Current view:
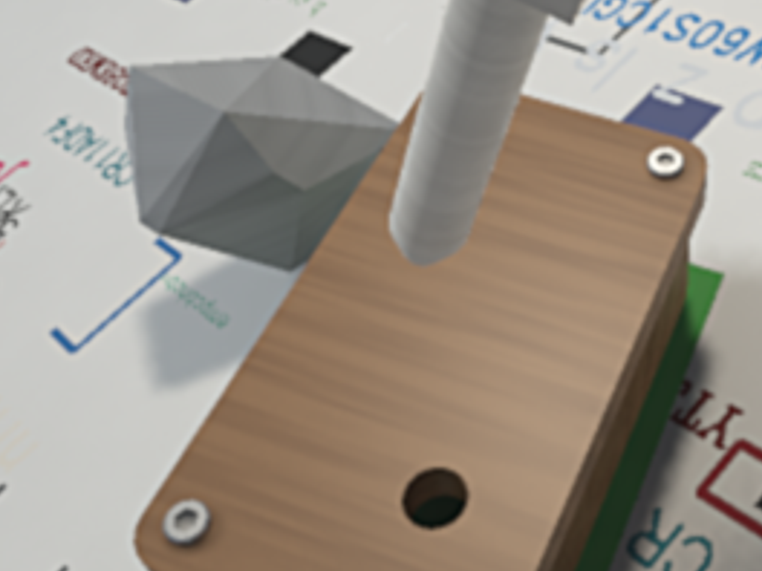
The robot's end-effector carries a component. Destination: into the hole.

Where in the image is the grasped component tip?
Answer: (422, 248)

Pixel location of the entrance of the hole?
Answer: (435, 498)

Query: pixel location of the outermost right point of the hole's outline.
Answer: (467, 488)

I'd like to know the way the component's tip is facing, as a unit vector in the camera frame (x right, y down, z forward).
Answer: [-0.28, 0.58, 0.76]

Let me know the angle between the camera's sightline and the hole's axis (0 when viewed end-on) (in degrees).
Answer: 27

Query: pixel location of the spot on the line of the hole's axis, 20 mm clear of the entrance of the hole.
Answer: (412, 406)

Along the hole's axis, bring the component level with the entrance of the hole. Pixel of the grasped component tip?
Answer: (471, 491)

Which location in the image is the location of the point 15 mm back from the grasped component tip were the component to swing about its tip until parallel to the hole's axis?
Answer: (398, 130)

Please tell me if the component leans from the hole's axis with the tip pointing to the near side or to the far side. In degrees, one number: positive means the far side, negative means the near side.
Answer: 10

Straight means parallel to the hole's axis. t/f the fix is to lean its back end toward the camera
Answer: false

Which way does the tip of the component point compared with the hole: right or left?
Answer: Left

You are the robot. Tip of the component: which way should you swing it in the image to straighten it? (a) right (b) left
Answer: a
